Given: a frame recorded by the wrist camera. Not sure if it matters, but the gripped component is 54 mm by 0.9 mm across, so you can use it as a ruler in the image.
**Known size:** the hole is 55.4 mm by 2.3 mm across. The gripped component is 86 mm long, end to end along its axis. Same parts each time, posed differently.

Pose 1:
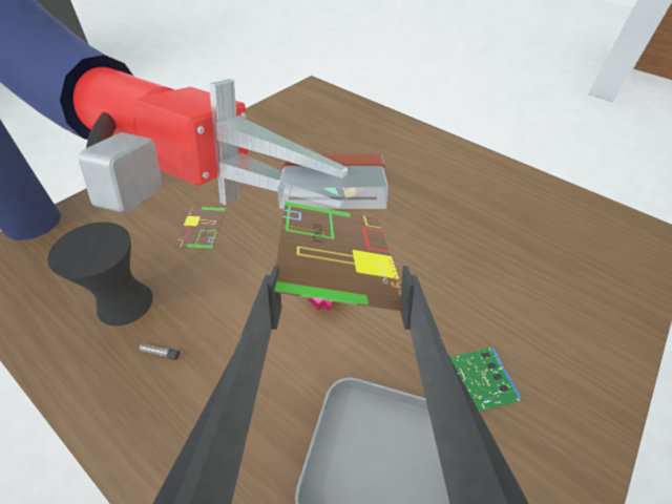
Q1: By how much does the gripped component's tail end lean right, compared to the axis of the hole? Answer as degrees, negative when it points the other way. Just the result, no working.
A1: 3.6
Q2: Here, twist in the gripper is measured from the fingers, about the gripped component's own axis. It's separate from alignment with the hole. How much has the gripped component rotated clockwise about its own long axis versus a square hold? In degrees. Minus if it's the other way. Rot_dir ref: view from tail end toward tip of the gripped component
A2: 13.1
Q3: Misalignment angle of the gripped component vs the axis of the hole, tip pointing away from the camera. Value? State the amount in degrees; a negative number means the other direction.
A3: 3.6
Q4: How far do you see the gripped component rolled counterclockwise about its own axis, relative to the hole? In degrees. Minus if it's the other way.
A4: -13.2
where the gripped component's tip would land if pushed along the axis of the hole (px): [333, 192]

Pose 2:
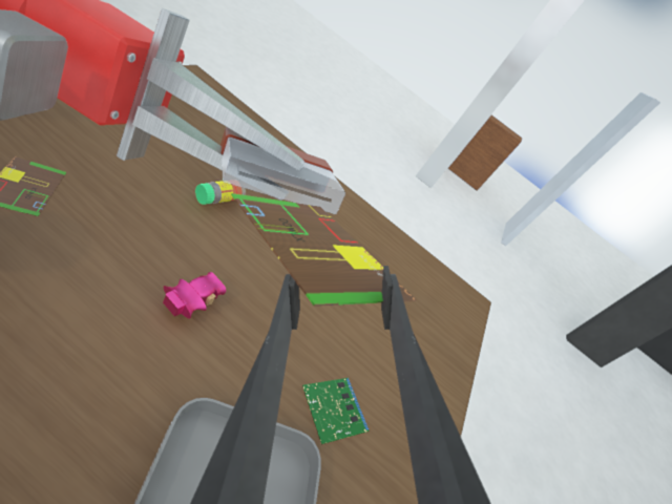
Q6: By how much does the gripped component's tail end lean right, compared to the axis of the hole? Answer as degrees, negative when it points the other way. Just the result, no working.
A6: 14.3
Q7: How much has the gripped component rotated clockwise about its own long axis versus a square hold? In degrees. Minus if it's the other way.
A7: 26.1
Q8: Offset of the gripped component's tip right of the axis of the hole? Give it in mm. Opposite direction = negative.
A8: -7
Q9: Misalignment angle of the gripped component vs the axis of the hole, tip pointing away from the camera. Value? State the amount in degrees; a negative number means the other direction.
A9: -10.1
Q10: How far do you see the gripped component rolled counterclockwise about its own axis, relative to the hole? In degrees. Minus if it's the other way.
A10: 0.6
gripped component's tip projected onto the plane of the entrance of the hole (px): [275, 190]

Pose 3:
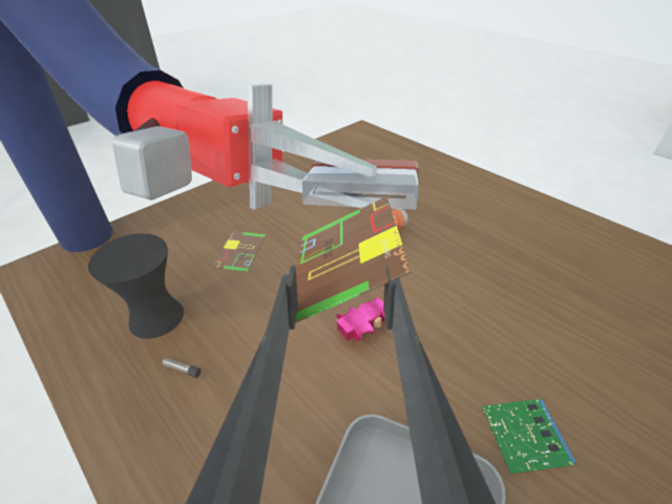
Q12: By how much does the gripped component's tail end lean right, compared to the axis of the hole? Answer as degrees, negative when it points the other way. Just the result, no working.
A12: 7.5
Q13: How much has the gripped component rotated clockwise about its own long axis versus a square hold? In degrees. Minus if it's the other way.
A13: -27.6
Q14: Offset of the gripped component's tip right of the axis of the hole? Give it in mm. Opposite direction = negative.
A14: -4
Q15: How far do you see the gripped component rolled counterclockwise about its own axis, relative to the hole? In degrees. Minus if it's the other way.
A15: 27.6
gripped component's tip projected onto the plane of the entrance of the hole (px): [346, 209]

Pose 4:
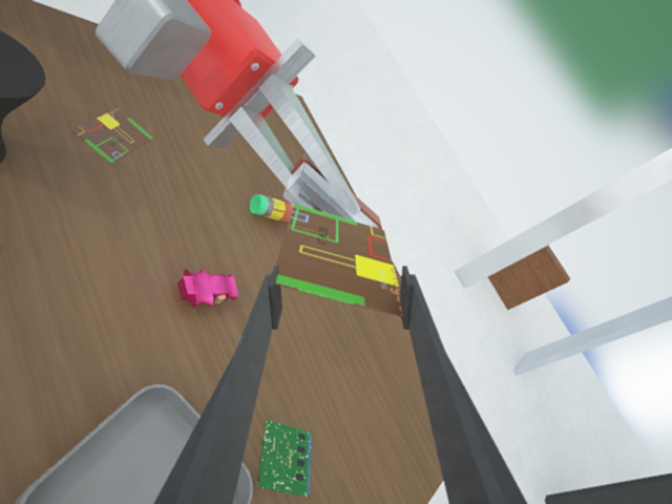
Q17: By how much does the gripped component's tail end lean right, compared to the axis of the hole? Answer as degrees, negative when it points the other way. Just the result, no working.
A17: 0.0
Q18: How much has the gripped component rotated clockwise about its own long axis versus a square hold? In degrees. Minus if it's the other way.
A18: 17.3
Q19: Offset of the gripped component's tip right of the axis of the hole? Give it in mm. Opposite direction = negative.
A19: 2
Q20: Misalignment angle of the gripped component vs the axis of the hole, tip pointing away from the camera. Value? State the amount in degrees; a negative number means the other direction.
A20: 0.0
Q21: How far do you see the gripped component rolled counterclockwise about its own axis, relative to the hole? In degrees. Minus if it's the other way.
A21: 25.3
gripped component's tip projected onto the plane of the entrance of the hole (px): [339, 216]

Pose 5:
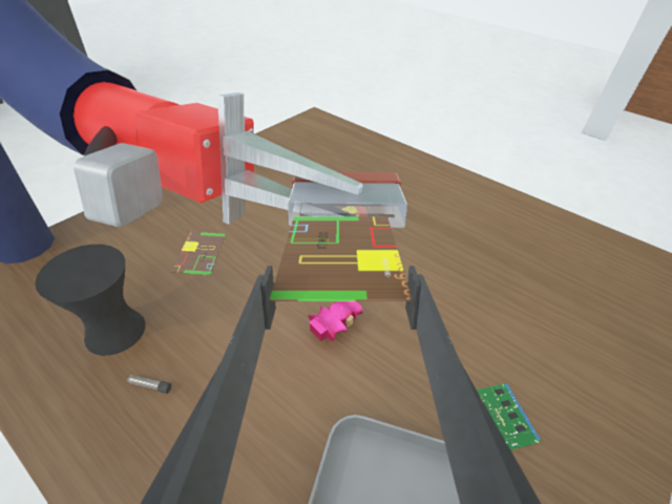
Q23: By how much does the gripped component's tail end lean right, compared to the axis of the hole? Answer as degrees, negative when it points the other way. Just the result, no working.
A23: -0.1
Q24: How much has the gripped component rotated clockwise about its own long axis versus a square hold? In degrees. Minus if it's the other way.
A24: 0.0
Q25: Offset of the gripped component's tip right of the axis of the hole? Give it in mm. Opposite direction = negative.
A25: -4
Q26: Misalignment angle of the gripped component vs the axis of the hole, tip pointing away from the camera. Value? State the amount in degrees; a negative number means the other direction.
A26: 2.0
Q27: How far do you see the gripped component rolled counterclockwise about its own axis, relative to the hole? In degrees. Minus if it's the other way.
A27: 1.0
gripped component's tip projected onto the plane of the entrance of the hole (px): [340, 215]

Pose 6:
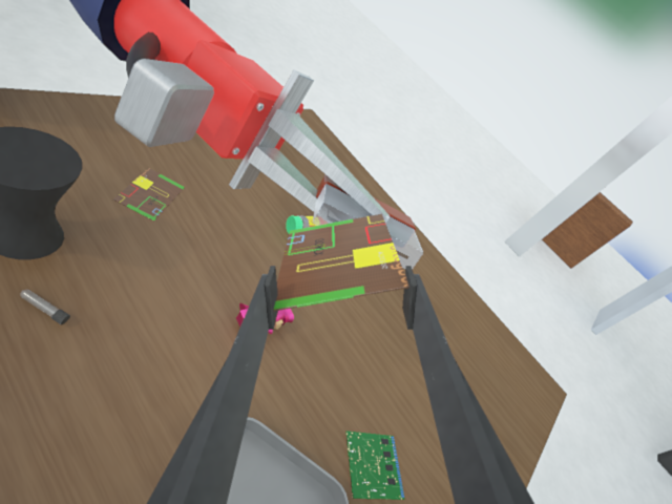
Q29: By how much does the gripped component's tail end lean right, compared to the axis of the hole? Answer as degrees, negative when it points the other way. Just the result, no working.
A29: 1.6
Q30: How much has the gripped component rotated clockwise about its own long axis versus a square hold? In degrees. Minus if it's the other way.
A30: -10.5
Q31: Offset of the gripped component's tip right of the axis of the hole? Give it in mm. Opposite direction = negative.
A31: -19
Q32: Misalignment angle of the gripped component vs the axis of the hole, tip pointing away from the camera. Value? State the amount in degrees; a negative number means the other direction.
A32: 2.4
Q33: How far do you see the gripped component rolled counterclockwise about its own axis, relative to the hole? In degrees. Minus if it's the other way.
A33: 38.9
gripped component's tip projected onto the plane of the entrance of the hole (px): [335, 220]

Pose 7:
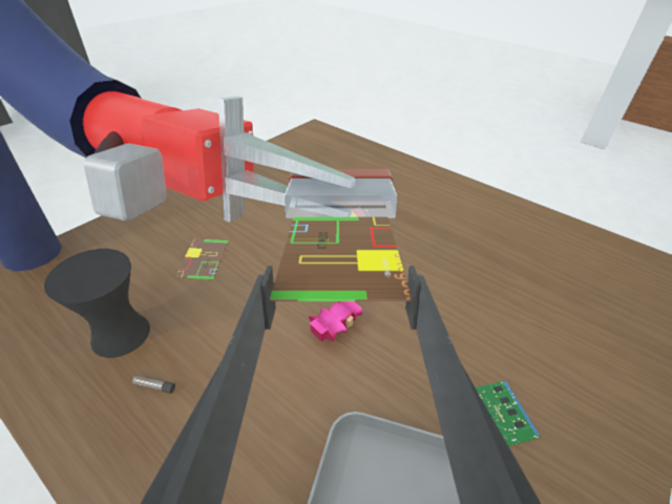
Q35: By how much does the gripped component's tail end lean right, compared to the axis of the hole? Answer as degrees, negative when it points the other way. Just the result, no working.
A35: 0.0
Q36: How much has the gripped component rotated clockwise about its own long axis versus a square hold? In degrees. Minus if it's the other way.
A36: 0.0
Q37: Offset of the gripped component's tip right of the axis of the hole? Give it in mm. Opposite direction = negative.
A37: 0
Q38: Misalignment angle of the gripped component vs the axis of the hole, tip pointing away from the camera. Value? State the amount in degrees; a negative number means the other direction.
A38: 0.0
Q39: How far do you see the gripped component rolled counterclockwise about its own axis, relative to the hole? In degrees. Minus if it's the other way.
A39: 0.0
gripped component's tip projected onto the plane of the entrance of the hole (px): [340, 206]
